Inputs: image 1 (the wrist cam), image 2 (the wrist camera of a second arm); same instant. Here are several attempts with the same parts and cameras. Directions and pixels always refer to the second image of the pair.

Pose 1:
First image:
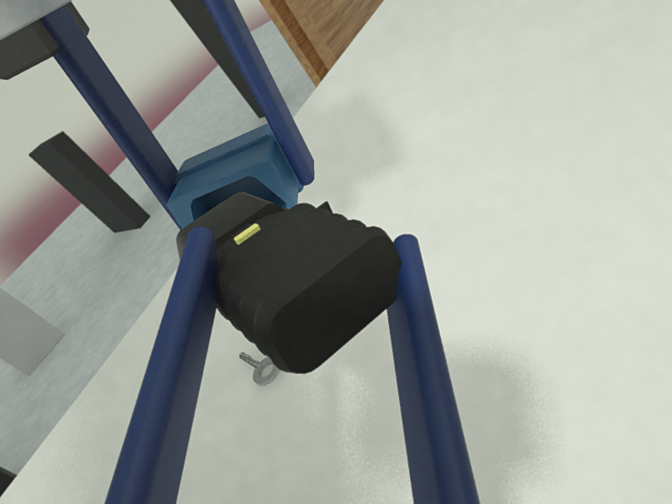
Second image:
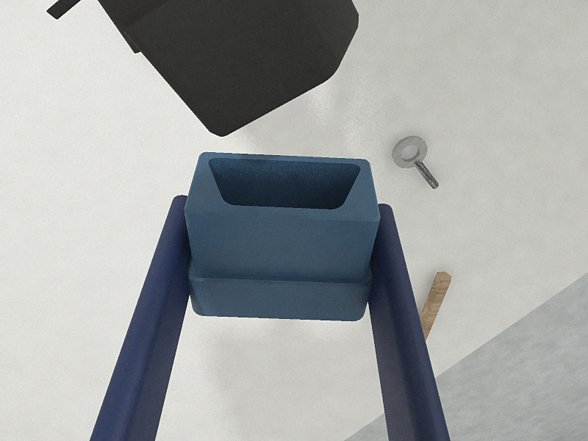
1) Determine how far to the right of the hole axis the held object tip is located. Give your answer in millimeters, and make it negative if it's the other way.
-1.7
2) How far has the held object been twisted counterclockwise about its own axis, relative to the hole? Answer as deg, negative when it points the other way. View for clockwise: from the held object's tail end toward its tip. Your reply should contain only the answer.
-1
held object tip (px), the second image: (275,88)
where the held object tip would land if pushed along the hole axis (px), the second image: (273,192)
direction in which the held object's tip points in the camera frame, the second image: [0.52, 0.62, 0.58]
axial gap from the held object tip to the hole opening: 18.5 mm

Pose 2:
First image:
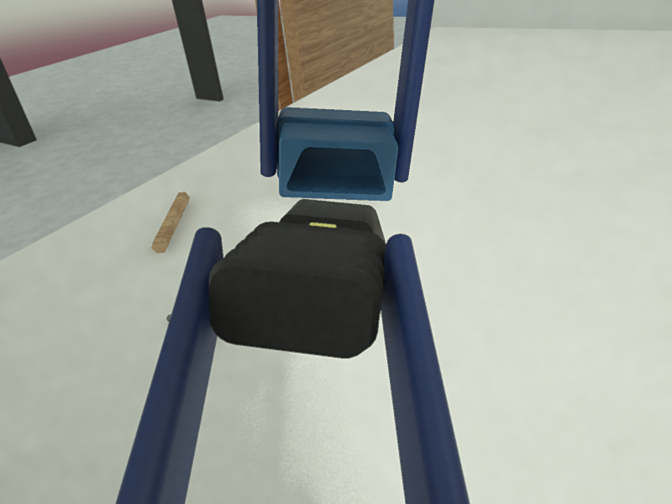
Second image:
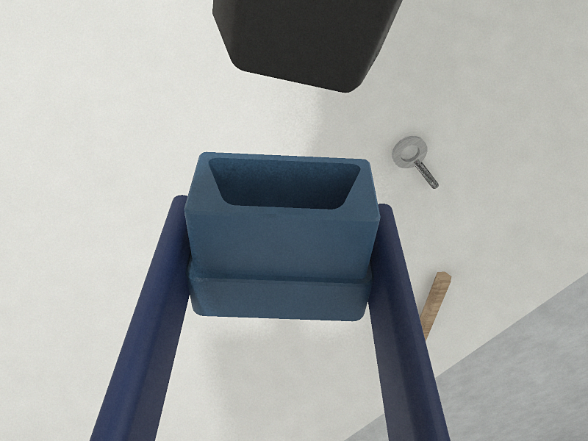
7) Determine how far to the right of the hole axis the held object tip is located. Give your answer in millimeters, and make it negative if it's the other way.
0.9
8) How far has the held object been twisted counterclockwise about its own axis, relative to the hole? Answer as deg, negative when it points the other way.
0
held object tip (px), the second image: (295,57)
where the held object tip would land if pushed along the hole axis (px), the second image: (290,159)
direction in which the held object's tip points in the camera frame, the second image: [-0.23, 0.55, 0.80]
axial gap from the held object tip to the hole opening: 18.7 mm

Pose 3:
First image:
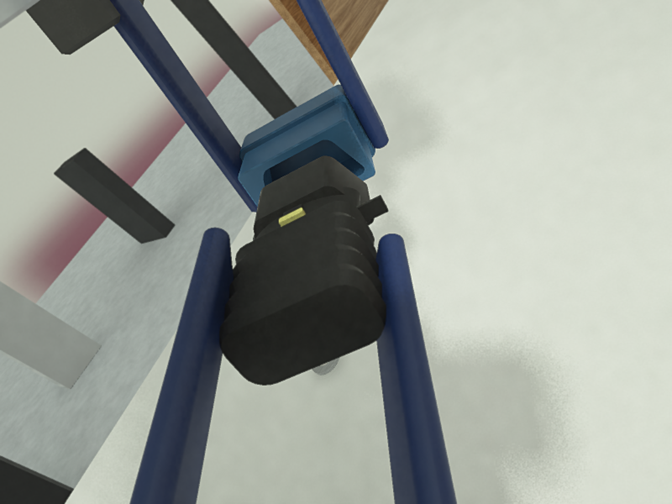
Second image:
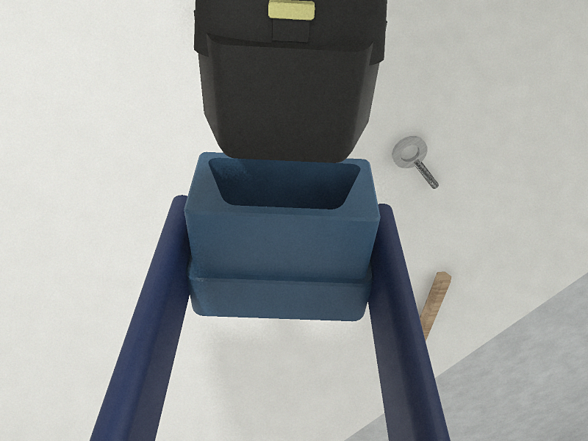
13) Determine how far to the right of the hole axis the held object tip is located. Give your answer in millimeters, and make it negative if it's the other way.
0.0
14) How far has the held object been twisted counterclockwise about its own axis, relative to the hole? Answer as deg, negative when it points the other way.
0
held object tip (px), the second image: (285,138)
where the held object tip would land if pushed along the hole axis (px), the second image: (284,182)
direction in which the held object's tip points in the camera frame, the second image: [-0.05, 0.73, 0.69]
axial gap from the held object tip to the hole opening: 8.7 mm

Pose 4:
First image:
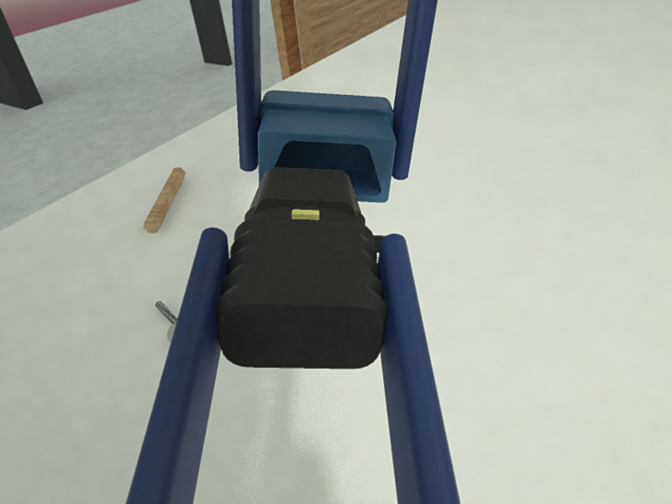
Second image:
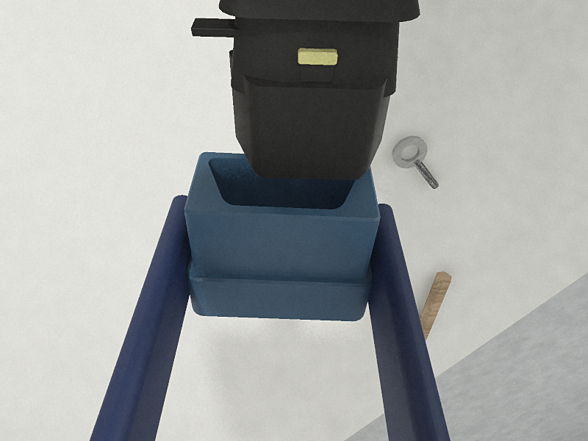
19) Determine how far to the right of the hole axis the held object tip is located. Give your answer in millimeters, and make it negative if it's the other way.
4.0
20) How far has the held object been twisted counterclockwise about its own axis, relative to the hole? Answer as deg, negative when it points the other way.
0
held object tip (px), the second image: (309,158)
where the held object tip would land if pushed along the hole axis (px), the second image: (308,164)
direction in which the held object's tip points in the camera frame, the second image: [-0.03, 0.71, 0.70]
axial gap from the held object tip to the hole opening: 1.3 mm

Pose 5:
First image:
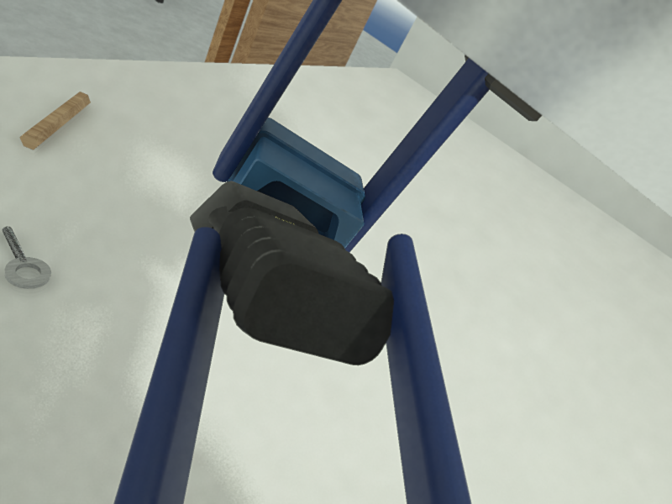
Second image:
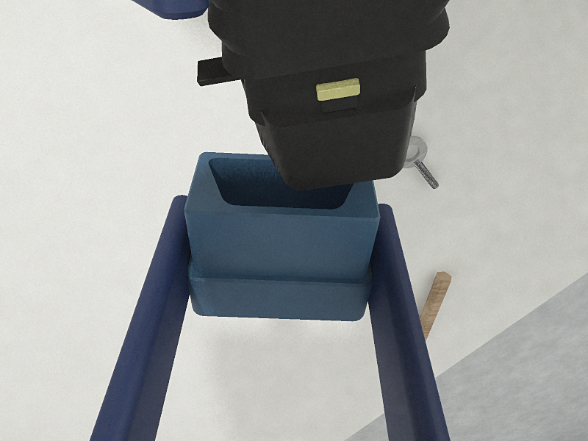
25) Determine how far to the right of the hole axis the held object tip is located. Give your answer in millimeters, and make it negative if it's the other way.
9.1
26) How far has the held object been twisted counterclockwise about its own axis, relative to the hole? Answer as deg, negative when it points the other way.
4
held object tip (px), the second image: (340,155)
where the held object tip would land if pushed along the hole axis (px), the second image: (338,172)
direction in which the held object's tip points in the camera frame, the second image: [0.14, 0.46, 0.87]
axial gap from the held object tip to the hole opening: 3.5 mm

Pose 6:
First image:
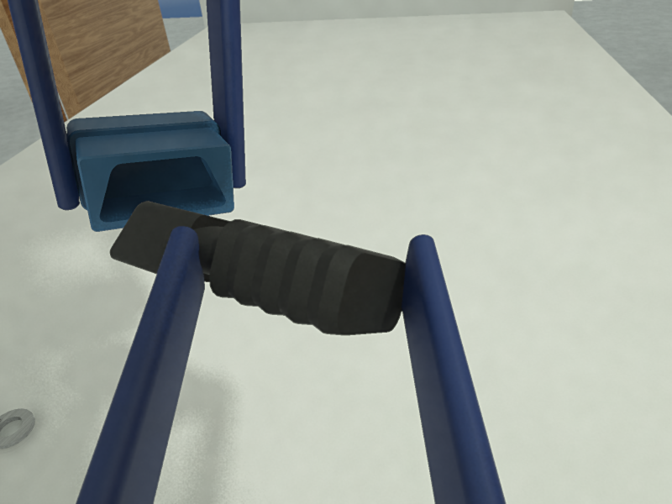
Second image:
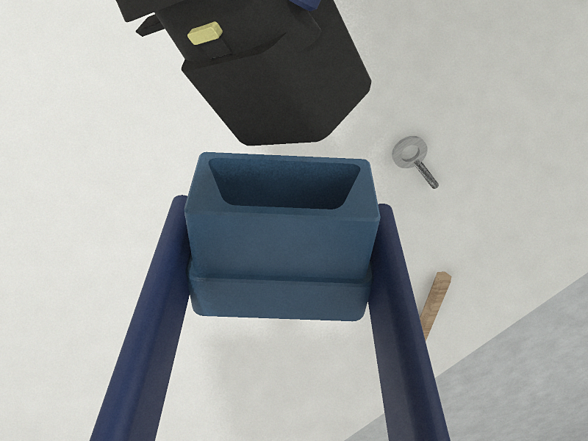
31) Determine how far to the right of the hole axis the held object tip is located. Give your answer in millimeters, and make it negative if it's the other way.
1.2
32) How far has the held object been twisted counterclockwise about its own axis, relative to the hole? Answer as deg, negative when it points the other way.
-28
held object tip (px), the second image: (294,118)
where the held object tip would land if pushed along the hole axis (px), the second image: (292,156)
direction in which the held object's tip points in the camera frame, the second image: [0.48, 0.57, 0.66]
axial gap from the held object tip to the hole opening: 7.8 mm
